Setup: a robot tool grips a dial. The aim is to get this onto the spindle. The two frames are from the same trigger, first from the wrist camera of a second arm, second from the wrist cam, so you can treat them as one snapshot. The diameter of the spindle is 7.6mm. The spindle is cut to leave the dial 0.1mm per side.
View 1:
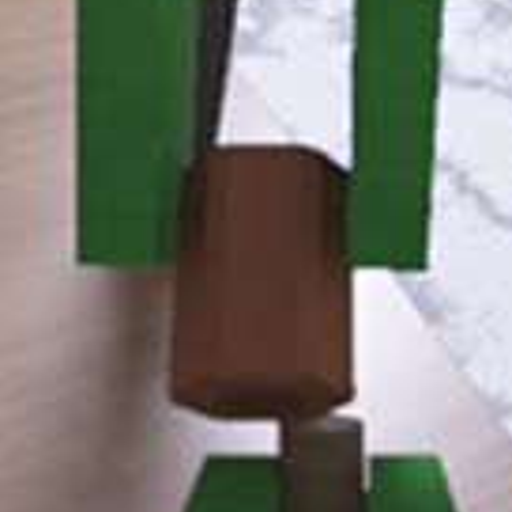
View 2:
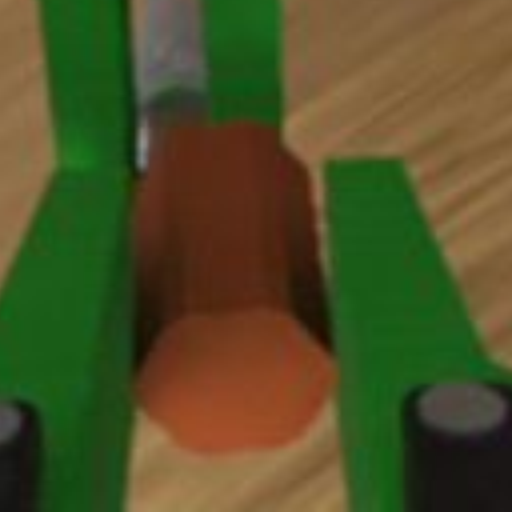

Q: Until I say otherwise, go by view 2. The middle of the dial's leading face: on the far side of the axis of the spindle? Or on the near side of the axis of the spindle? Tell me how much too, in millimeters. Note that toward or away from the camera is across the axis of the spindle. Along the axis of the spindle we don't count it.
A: Near side, 7.0 mm
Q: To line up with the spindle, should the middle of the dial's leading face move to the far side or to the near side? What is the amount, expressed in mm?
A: Far side, 7.0 mm
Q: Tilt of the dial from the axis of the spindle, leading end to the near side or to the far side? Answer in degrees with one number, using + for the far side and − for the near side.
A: -26
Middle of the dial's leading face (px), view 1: (262, 401)
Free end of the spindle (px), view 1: (320, 423)
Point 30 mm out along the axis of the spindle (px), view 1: (315, 72)
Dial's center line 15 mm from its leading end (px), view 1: (266, 225)
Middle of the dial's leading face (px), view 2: (222, 186)
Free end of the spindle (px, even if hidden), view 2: (176, 255)
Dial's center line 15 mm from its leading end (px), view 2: (232, 331)
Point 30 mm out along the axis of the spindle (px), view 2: (171, 424)
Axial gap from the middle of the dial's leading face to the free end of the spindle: 3.2 mm
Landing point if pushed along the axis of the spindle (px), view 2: (222, 174)
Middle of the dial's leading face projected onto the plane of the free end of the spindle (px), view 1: (262, 442)
